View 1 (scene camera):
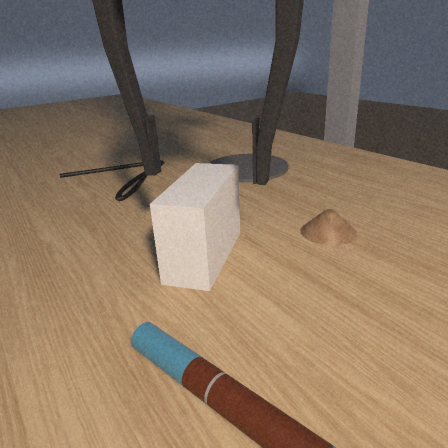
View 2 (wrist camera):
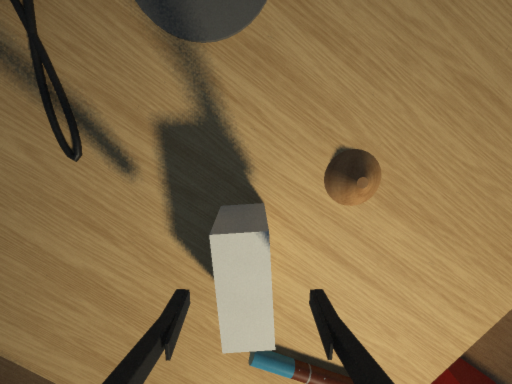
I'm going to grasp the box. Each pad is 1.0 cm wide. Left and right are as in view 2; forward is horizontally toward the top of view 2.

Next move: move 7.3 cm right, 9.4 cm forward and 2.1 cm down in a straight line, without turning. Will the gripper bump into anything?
Yes
